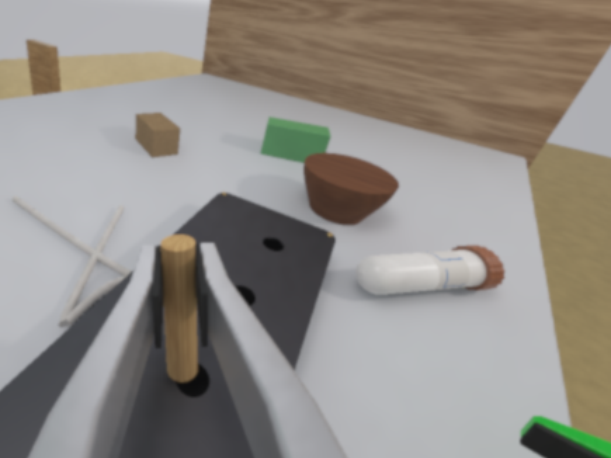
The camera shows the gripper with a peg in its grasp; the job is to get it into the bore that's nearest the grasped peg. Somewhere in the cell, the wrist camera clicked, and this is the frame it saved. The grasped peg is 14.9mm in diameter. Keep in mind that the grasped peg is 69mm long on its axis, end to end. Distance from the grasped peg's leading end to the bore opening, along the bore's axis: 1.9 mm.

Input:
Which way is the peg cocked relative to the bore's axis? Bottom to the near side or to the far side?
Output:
Near side

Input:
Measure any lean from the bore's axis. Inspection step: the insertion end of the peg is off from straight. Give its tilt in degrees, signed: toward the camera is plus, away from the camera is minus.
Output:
10°

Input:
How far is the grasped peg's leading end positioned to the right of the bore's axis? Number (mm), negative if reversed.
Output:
-6

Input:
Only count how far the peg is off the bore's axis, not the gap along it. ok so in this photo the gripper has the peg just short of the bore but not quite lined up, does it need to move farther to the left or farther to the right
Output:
farther to the right

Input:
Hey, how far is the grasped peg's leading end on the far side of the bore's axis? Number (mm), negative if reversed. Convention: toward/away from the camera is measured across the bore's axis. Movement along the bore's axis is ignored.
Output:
3

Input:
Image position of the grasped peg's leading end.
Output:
(182, 368)

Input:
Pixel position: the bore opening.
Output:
(192, 378)

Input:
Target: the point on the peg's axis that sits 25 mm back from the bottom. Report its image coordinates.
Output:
(180, 326)

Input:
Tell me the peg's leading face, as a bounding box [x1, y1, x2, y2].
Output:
[167, 355, 197, 381]

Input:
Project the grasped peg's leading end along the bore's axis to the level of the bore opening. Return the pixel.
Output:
(181, 370)
